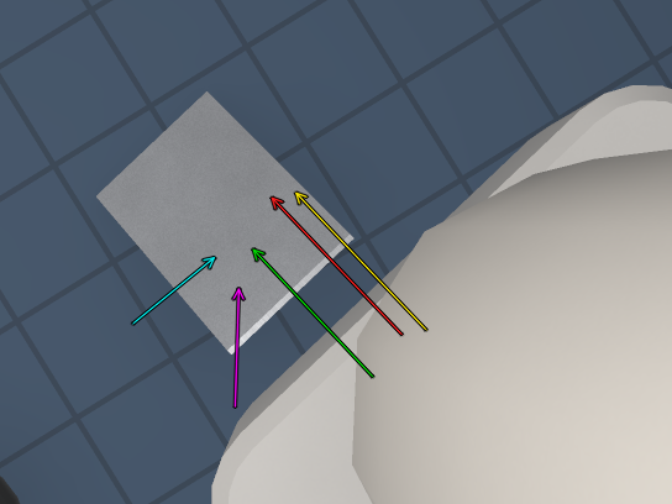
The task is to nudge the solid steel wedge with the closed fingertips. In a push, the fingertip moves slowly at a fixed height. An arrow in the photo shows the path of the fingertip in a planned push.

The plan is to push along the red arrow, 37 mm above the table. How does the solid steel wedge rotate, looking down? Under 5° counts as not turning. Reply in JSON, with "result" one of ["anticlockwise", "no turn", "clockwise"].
{"result": "anticlockwise"}
